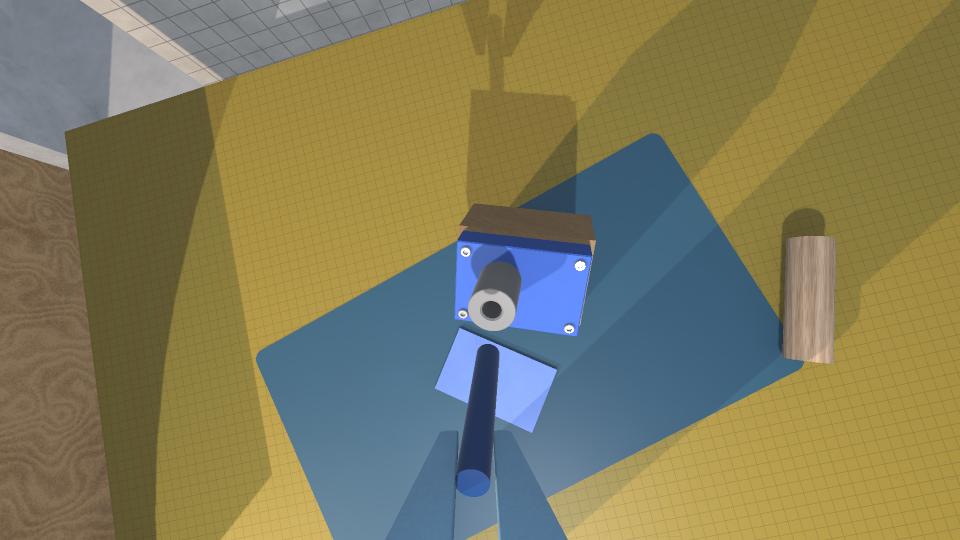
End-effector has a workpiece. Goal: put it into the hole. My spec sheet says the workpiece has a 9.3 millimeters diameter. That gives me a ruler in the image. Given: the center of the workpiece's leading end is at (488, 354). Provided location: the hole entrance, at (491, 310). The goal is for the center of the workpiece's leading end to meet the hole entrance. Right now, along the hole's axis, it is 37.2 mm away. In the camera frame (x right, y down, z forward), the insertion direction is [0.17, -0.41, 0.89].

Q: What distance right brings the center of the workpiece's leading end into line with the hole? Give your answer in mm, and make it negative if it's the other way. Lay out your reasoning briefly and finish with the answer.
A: Tip at (488, 354), hole at (491, 310)
Gap along the axis ≈ 37.2 mm
Pushed straight in, it lands at (500, 308)
Its miss has a component of 7.6 px right
Scale that way ≈ 2.07 px/mm
Offset = 7.6 / 2.07 = 3.7 mm
So: -3.7

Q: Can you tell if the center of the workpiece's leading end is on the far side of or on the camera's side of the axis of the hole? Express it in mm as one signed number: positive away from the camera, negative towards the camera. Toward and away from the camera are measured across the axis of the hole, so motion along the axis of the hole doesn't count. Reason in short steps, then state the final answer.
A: Tip at (488, 354), hole at (491, 310)
Gap along the axis ≈ 37.2 mm
Pushed straight in, it lands at (500, 308)
Its miss has a component of 4.7 px towards the camera
Scale that way ≈ 1.78 px/mm
Offset = 4.7 / 1.78 = 2.6 mm
So: -2.6

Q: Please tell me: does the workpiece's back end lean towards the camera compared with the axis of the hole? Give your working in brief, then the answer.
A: Tip at (488, 354)
50 mm back along its center line: (477, 443)
If it were straight, that would be at (462, 454)
The difference has a component of 13.3 px towards the camera
At about 2.42 px/mm, that's 13.3 / 2.42 = 5.5 mm
Its back end leans asin(5.5 / 50) = 6° that way, so its tip points away from the camera
So: Yes

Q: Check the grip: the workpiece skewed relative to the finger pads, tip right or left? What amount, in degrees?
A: Right, 6°

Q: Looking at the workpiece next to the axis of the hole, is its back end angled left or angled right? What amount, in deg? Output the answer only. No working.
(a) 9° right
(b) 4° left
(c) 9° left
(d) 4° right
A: d
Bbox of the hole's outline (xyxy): [481, 301, 501, 319]
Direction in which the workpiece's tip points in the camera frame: [0.08, -0.33, 0.94]
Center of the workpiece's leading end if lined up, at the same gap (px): (478, 356)
